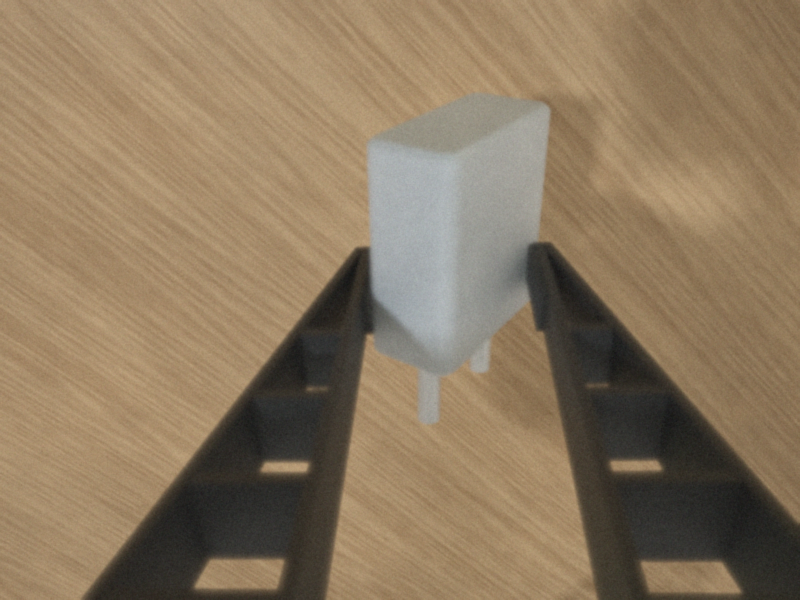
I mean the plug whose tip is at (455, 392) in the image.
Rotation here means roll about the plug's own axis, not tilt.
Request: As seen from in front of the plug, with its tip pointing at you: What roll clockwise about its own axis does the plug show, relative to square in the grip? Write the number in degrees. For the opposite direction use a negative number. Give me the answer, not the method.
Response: -31
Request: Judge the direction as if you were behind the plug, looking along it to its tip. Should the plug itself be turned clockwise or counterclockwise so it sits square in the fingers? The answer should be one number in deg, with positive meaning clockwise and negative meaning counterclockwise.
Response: -31
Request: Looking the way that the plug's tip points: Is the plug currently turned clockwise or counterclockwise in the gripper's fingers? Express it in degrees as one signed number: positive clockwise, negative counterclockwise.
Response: +31
